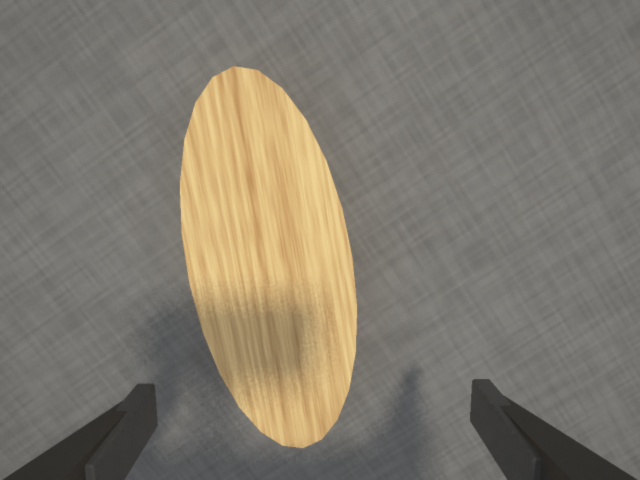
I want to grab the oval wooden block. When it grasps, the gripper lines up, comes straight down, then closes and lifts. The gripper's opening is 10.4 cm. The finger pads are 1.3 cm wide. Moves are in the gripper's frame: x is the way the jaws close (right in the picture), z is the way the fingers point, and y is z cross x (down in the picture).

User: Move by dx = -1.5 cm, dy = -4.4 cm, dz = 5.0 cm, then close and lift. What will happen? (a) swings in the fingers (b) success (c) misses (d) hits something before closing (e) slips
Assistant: b
